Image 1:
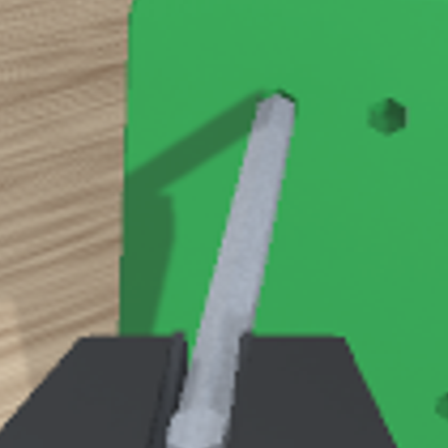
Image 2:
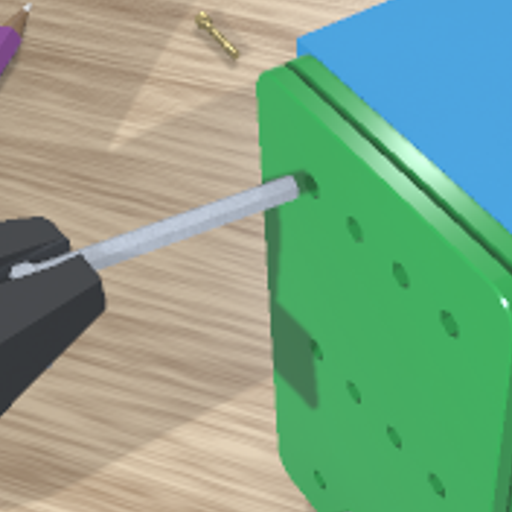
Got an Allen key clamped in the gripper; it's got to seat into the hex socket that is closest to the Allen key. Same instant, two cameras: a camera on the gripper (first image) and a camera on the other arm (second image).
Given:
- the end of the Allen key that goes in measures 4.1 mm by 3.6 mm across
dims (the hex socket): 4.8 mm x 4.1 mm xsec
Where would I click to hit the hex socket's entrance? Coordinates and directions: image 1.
(276, 107)

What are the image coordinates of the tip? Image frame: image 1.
(276, 110)

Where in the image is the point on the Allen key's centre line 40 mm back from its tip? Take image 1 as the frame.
(209, 404)

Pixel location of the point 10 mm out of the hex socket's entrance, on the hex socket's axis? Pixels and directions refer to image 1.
(269, 164)

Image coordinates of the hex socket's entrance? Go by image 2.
(311, 186)

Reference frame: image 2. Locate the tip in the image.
(293, 186)

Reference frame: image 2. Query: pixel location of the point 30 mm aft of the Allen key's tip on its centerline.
(117, 249)

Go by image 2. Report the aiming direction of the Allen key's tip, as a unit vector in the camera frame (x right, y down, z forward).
[0.86, -0.34, 0.39]

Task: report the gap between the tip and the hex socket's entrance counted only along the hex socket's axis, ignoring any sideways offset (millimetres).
3.5 mm

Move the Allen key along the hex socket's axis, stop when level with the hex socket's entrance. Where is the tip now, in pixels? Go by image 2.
(311, 177)

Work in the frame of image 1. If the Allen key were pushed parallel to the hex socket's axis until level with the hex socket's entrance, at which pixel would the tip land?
(279, 92)

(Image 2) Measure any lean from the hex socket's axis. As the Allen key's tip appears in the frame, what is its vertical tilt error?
Tip tilted down

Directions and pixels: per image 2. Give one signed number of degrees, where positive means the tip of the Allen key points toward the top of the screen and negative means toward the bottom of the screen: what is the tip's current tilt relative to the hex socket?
-5

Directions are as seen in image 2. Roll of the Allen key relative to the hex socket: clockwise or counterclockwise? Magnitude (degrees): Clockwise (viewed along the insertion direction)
Can't tell exactly from this view: somewhere between 13° clockwise and 15° counterclockwise. A closer look or another angle would help.

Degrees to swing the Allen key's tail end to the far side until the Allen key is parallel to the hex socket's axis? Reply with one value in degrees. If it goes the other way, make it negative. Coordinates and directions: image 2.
1

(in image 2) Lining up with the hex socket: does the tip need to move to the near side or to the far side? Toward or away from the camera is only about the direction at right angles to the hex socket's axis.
far side

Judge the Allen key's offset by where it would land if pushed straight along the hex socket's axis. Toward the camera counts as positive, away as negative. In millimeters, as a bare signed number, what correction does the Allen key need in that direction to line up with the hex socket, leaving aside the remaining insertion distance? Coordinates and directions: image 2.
-1.4
